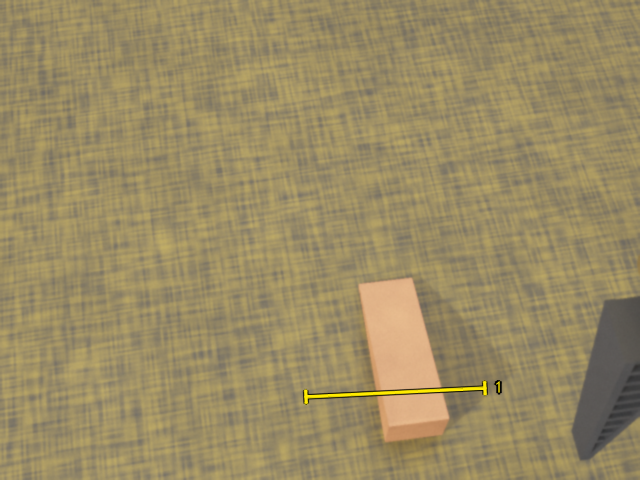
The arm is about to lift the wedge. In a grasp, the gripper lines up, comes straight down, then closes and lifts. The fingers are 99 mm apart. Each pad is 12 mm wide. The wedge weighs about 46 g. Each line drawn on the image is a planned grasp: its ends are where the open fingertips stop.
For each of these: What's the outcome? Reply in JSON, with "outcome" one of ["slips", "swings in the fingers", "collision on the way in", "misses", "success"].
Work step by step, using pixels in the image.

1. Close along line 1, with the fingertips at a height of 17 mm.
Open fingertips: (305, 396) and (484, 388)
Way in: clear.
The fingers overlap it by 9 mm from their tips.
Width at the pads: 31 mm
Once gripped, the pads press on it head-on.
Weight: about 46 g
Center of mass: (404, 372), 14 mm horizontally from the middle of where it's gripped
The pads can hold that.
Answer: {"outcome": "success"}
